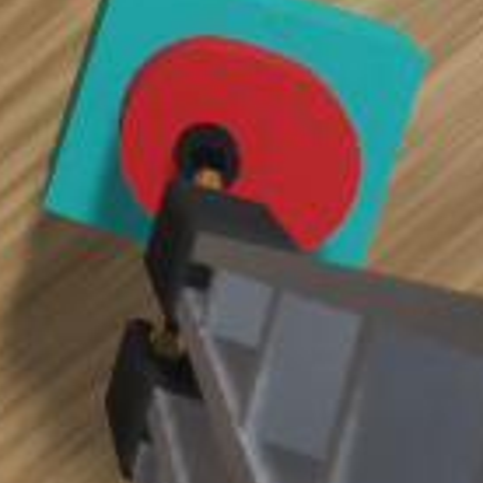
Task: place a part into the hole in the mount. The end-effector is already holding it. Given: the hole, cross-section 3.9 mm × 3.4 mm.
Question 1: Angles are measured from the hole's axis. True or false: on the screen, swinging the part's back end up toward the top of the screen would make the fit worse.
False
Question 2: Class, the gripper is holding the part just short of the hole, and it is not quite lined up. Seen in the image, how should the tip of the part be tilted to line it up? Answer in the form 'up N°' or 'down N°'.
down 5°
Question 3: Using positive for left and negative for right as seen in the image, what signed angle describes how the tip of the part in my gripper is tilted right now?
-8°
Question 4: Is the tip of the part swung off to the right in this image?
Yes.
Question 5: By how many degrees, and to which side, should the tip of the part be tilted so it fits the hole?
8° to the left
